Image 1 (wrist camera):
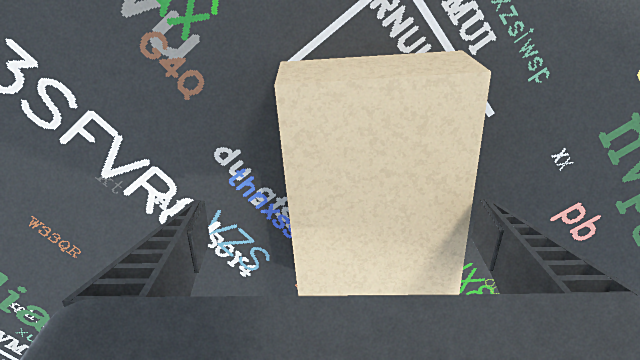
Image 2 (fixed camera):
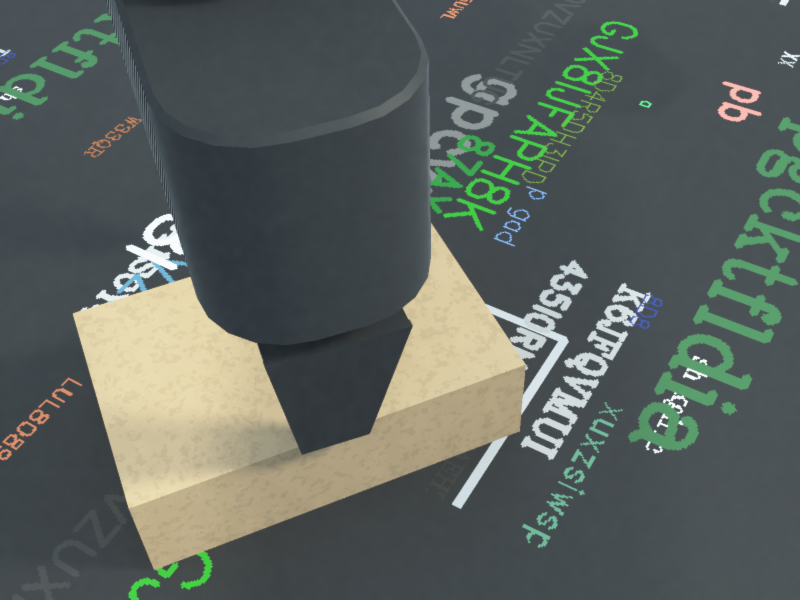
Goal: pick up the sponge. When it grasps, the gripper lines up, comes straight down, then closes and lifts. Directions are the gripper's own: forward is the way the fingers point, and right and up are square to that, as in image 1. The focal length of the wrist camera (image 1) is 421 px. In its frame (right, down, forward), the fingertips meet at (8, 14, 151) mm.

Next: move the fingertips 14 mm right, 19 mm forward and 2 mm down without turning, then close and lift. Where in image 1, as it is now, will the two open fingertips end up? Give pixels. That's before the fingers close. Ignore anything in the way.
(253, 195) and (492, 194)

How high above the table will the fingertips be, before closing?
12 mm

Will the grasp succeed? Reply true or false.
true

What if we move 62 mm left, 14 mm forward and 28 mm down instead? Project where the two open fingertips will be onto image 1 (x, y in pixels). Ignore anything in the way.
(74, 257) and (304, 256)

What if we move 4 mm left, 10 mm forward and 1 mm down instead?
(202, 206) and (455, 205)
